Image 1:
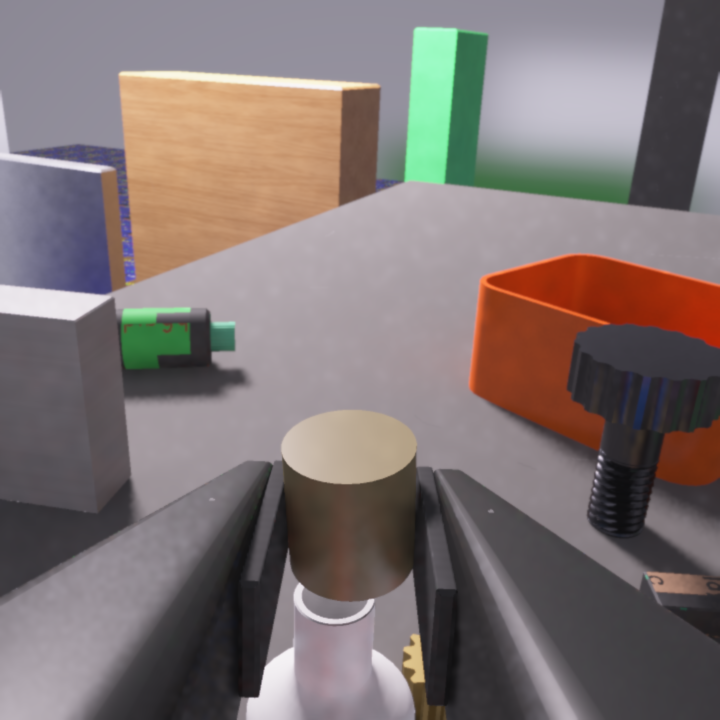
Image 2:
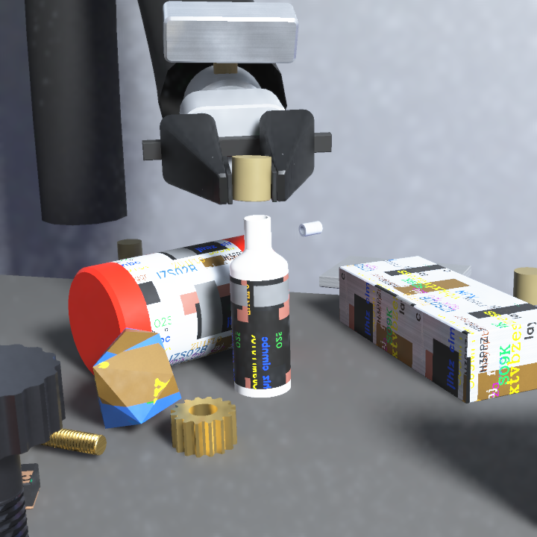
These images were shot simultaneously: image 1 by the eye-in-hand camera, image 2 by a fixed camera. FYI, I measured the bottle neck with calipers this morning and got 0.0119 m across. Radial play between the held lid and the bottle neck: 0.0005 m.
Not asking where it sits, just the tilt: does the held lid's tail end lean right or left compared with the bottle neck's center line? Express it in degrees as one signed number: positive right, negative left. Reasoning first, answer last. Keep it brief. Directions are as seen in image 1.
Bottom at [352, 557]
10 mm back along its center line: [350, 498]
If it were straight, that would be at [354, 496]
The difference has a component of 4.3 px left
At about 7.54 px/mm, that's 4.3 / 7.54 = 0.6 mm
Its tail end leans asin(0.6 / 10) = 3° that way, so its bottom points right
=> -3

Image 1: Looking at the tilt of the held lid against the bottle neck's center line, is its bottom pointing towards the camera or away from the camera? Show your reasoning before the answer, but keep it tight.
Bottom at [352, 557]
10 mm back along its center line: [350, 498]
If it were straight, that would be at [354, 496]
The difference has a component of 2.3 px towards the camera
At about 4.27 px/mm, that's 2.3 / 4.27 = 0.5 mm
Its tail end leans asin(0.5 / 10) = 3° that way, so its bottom points away from the camera
=> away

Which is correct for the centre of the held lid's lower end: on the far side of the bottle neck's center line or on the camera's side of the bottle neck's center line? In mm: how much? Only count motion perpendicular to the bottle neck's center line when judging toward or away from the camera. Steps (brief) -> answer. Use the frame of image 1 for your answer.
Image 1: bottom at [352, 557], bottle neck at [335, 595]
Image 2: bottom at [251, 199], bottle neck at [257, 217]
Let g be the gap along the axis, d the offset away from image 1's camera, and s the offset to the right in image 1
s ≈ 2.2 mm
In image 1 it looks 5.0 mm out along the axis: 0.75 g + 0.66 d - 0.01 s = 5.0
In image 2 it looks 8.2 mm out along the axis: 0.98 g - 0.2 d - 0.02 s = 8.2
Solving: g = 8.1 mm, d = -1.6 mm
=> 1.6 mm to the camera's side

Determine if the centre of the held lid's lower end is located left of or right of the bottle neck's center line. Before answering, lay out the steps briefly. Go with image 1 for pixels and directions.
Bottom at [352, 557], bottle neck at [335, 595]
Gap along the axis ≈ 8.1 mm
Pushed straight on, it lands at [350, 603]
Its miss has a component of 15.4 px right
Scale that way ≈ 6.97 px/mm
Offset = 15.4 / 6.97 = 2.2 mm
=> right
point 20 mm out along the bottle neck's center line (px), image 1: [339, 476]
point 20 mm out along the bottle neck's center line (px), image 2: [255, 172]
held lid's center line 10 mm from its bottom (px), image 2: [251, 176]
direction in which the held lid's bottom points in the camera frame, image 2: [-0.02, 0.98, 0.20]
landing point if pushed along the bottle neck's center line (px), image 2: [251, 217]
